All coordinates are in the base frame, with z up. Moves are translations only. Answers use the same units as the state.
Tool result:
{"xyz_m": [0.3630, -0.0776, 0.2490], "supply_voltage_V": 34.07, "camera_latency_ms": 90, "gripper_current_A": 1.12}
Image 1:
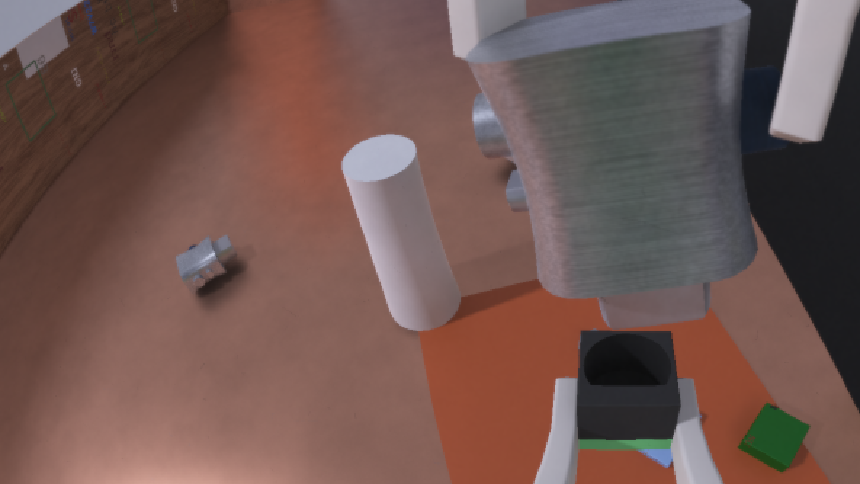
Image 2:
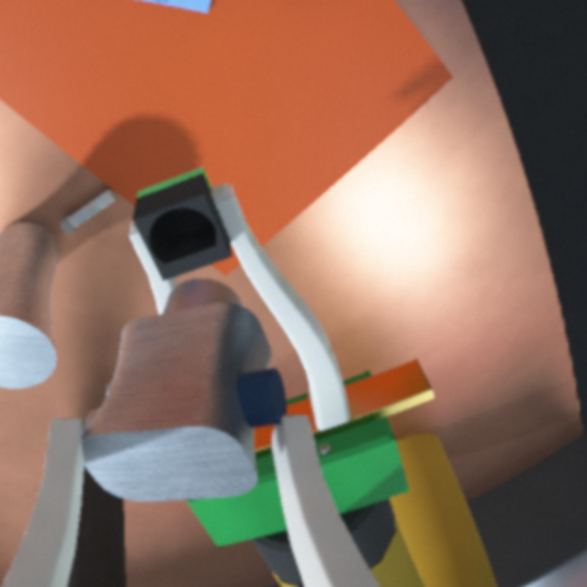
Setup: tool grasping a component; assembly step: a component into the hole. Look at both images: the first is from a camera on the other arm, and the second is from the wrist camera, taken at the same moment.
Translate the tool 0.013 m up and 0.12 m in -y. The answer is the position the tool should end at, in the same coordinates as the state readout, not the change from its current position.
[0.3630, -0.1976, 0.2620]
